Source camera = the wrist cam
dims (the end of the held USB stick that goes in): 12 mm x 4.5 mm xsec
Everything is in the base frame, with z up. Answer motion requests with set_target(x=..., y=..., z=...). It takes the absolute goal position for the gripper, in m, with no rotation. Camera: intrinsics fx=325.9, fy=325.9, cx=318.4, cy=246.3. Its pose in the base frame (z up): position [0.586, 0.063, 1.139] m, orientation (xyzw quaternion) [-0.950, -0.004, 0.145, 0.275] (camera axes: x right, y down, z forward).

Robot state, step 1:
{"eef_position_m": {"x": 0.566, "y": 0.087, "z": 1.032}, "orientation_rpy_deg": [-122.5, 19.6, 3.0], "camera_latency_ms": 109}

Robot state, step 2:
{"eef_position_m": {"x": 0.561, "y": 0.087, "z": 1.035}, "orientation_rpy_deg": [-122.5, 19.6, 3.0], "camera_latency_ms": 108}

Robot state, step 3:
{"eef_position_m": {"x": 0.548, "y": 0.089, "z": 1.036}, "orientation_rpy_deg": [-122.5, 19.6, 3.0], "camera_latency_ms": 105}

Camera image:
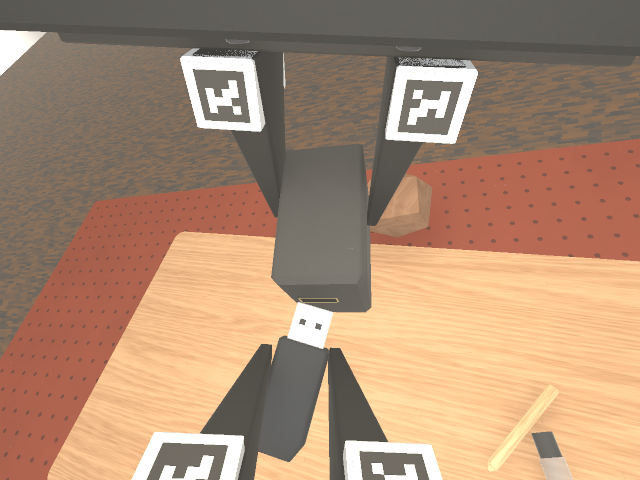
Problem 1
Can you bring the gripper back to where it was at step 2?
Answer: set_target(x=0.561, y=0.087, z=1.035)
